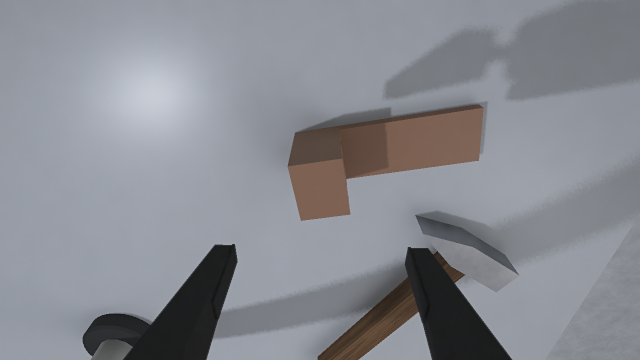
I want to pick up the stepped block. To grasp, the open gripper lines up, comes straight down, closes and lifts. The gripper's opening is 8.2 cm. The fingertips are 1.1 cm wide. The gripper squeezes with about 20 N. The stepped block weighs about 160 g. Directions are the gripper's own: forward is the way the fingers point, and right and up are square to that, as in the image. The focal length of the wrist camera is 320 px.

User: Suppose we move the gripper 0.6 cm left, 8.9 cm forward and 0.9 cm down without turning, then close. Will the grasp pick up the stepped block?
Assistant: Yes

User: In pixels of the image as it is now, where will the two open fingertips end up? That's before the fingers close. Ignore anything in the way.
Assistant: (259, 178) and (370, 180)

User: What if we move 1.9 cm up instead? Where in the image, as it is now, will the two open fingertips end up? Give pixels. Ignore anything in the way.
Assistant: (231, 221) and (412, 223)

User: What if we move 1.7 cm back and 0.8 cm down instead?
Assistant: (229, 291) and (411, 295)

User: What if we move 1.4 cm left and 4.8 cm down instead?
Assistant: (222, 317) and (369, 320)

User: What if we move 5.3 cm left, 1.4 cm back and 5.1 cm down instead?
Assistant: (141, 342) and (297, 345)
